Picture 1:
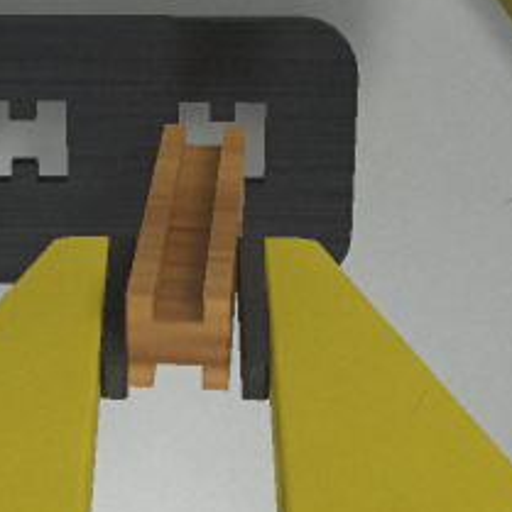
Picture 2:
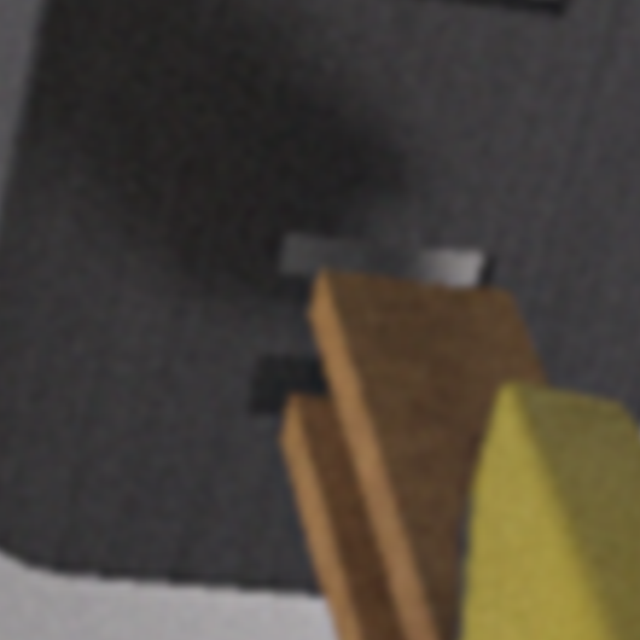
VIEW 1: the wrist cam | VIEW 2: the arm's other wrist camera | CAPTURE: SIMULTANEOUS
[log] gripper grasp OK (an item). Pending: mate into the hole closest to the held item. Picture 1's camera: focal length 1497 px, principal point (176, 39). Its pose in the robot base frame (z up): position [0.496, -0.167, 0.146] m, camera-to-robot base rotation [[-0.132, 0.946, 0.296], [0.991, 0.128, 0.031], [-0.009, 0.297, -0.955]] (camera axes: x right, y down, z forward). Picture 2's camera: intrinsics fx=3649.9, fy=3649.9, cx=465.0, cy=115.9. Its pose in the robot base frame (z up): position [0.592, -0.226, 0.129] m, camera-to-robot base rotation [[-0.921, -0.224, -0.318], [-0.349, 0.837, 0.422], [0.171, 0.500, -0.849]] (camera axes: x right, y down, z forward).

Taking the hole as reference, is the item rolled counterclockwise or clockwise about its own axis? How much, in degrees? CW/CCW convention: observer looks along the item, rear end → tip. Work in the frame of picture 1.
0°

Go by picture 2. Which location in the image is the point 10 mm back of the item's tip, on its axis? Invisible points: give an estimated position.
(441, 503)

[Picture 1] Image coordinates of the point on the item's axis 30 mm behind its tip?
(182, 312)

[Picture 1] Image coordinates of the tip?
(204, 161)

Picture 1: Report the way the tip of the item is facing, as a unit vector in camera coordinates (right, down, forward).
[0.07, -0.30, 0.95]

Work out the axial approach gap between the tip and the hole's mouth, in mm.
4.5 mm

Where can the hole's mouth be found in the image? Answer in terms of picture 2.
(370, 335)

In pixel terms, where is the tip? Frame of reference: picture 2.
(395, 363)

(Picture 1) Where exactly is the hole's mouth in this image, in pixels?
(221, 143)

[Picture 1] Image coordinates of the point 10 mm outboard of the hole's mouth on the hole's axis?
(224, 184)

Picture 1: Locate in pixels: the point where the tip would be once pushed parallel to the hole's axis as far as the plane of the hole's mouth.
(204, 144)

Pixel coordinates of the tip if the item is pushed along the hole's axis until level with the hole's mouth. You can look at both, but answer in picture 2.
(377, 299)

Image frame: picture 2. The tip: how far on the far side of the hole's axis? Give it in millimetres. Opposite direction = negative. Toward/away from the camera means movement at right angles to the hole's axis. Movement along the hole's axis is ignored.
-1.6

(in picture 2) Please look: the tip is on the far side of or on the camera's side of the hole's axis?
Camera's side
